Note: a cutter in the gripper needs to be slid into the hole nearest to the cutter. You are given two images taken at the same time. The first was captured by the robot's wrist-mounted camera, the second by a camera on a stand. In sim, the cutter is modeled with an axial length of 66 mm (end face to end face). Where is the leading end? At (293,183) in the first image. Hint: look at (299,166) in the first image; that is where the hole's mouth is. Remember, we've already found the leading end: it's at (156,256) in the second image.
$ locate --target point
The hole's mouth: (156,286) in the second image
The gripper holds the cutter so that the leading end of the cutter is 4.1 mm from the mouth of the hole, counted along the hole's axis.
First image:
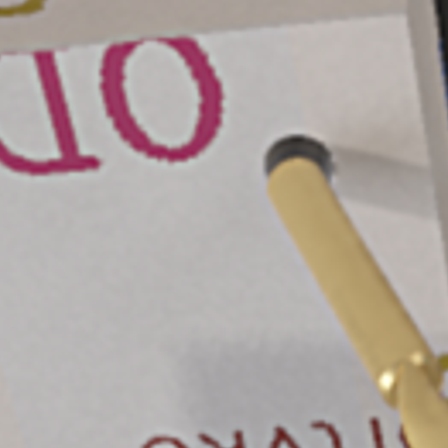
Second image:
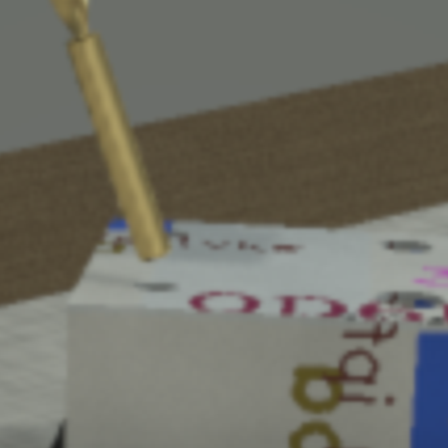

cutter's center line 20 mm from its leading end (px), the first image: (371,313)
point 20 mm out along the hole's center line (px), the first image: (277,306)
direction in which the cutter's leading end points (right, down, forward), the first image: [-0.37, -0.57, 0.73]
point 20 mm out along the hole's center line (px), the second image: (160,134)
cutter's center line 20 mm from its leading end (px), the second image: (106,110)
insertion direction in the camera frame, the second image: [-0.04, 0.94, 0.33]
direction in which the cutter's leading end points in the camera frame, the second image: [0.32, 0.91, 0.26]
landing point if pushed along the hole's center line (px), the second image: (155,287)
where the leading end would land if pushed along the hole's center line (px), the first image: (297,156)
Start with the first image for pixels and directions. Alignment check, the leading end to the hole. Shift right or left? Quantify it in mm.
0 mm
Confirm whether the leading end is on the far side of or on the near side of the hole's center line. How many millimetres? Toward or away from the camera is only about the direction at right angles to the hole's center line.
1 mm to the near side
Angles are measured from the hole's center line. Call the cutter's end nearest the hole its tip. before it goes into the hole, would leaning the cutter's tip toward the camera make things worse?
no
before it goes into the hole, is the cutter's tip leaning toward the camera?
no
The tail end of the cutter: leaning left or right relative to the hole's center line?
right
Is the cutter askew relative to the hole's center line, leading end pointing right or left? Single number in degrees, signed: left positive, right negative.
20
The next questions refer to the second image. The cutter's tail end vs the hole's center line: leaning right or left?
left
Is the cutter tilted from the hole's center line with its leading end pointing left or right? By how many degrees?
21° right
